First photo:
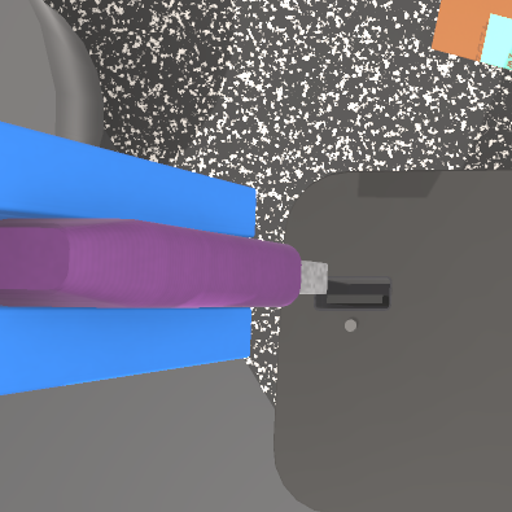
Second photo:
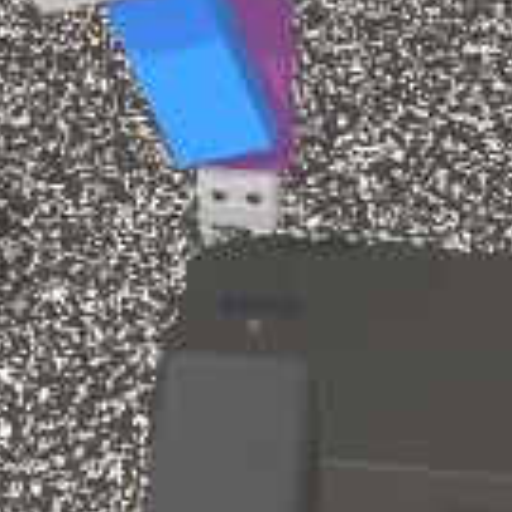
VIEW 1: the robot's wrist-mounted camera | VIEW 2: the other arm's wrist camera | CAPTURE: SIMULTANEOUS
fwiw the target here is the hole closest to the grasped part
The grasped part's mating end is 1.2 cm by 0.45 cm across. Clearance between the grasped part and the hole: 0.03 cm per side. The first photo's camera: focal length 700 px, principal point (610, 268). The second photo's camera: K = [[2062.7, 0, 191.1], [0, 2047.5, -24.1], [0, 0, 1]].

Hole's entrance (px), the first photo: (352, 293)
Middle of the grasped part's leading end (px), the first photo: (288, 278)
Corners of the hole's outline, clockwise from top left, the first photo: (316, 278), (390, 278), (389, 308), (315, 308)
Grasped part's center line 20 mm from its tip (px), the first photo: (198, 271)
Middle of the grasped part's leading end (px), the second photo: (239, 219)
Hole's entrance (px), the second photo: (259, 306)
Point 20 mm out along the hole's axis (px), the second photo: (257, 198)
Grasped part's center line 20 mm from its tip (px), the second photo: (236, 111)
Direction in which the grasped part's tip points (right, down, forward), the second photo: [0.03, 0.88, 0.48]
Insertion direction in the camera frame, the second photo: [0.03, 0.90, 0.43]
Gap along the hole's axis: 15.1 mm
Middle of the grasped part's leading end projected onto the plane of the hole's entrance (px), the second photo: (241, 300)
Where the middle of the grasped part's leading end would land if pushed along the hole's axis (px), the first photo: (335, 286)

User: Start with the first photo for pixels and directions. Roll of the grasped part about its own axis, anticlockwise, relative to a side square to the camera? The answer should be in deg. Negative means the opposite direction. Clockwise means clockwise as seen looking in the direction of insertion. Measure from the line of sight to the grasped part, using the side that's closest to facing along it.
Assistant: 3

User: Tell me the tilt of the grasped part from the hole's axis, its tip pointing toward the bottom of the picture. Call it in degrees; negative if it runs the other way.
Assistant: -3

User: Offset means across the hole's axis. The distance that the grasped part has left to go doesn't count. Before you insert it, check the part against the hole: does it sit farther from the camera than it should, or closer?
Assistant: Farther

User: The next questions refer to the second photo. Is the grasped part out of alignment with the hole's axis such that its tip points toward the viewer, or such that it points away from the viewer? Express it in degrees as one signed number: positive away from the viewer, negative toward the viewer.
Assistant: 3

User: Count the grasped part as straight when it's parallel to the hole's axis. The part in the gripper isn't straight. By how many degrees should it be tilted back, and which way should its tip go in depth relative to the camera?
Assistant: 3°, tip toward the camera
